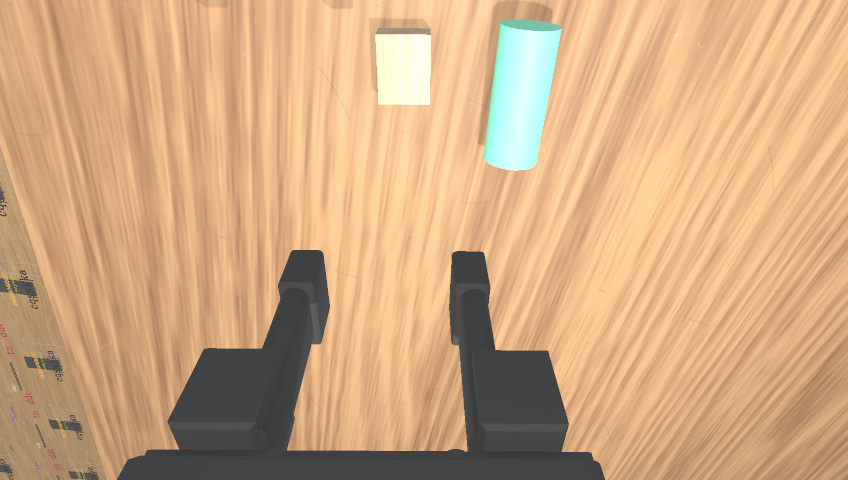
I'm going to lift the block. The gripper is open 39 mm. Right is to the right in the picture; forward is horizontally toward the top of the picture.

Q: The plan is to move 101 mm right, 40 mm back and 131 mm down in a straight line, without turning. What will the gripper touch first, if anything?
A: Nothing
